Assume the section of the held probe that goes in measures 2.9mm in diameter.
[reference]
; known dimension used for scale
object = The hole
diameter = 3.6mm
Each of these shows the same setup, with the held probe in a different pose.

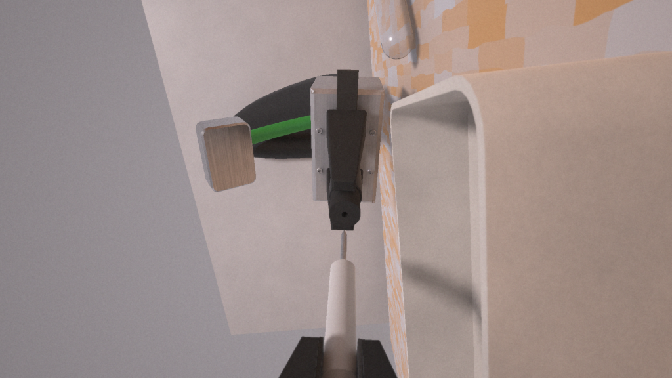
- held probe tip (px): [344, 229]
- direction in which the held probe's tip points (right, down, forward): [0.04, -0.47, 0.88]

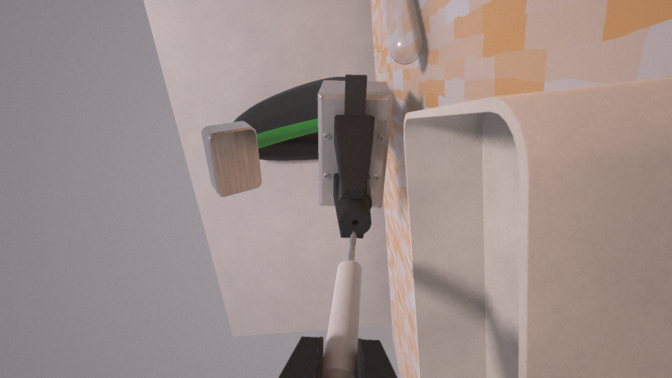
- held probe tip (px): [354, 231]
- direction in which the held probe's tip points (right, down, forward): [0.11, -0.46, 0.88]

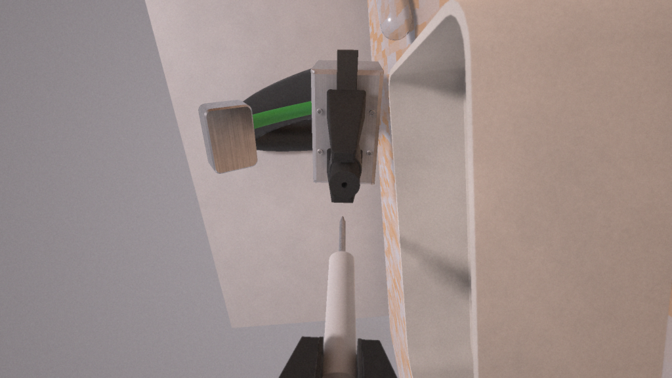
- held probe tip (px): [342, 216]
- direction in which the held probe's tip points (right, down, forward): [0.03, -0.58, 0.81]
